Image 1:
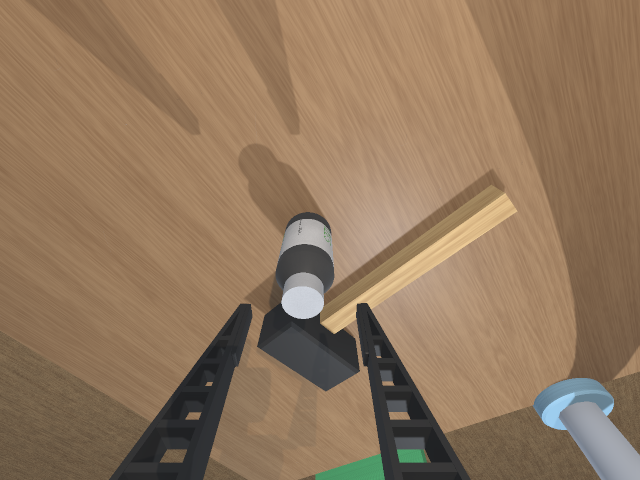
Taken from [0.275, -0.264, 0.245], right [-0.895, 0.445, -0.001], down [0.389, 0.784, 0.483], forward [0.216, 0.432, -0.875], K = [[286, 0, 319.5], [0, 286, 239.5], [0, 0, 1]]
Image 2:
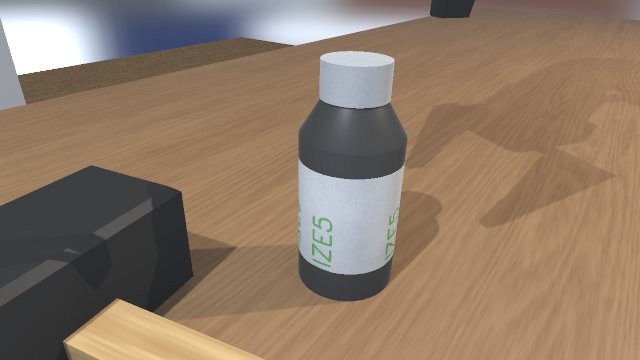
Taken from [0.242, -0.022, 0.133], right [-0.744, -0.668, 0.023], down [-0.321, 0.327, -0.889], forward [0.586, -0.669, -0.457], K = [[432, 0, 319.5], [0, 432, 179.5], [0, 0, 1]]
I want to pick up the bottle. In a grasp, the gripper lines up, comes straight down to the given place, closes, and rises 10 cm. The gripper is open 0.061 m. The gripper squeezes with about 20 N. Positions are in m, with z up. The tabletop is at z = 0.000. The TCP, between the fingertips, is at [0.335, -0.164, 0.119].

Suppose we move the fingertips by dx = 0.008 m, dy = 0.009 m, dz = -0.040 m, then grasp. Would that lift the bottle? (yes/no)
yes

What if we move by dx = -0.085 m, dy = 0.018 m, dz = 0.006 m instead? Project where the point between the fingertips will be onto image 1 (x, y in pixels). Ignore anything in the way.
[460, 286]

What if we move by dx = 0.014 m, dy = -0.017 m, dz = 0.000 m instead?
[268, 297]

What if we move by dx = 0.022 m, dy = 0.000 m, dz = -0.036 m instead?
[278, 285]

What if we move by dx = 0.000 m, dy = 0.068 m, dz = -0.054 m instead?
[344, 319]

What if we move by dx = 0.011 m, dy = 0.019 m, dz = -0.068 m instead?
[307, 272]

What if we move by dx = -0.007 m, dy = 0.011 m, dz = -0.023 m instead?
[322, 293]

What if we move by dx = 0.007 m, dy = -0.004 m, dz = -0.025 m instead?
[293, 282]

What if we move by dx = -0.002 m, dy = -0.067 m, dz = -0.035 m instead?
[256, 189]
